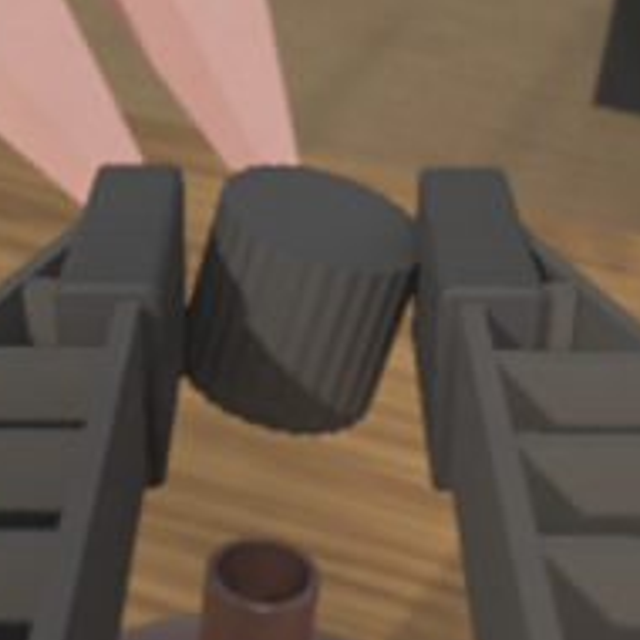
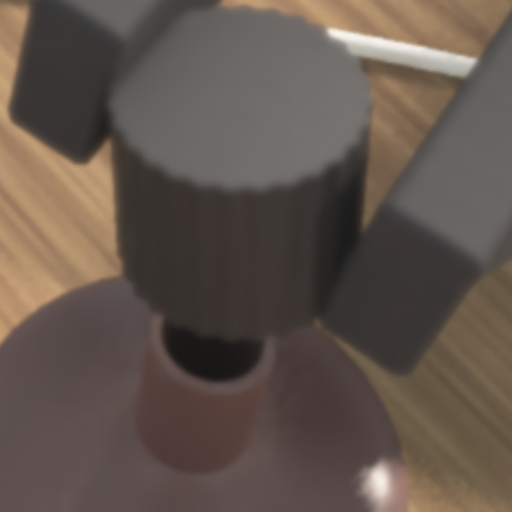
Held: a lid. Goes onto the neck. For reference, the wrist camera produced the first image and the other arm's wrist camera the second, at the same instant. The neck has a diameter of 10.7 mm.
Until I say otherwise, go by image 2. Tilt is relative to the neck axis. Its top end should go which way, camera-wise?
Toward the camera.
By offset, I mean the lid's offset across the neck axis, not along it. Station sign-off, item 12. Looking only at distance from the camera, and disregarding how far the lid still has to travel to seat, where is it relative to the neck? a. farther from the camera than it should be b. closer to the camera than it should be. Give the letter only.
b
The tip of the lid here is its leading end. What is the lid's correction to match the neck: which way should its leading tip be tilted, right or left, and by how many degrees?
Left, 8 degrees
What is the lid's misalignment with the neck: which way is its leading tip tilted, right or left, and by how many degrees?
Right, 8 degrees
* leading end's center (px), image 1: [274, 372]
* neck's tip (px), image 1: [263, 571]
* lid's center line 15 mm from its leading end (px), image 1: [322, 227]
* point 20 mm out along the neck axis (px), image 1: [288, 385]
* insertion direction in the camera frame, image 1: [-0.12, 0.89, 0.43]
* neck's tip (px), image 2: [212, 336]
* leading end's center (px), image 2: [236, 243]
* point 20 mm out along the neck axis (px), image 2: [246, 200]
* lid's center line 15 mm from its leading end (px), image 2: [238, 103]
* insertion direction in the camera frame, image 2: [0.00, 0.67, 0.74]
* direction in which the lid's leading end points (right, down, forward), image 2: [0.11, 0.75, 0.65]
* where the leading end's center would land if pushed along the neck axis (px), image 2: [205, 371]
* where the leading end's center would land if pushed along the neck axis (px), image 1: [252, 547]
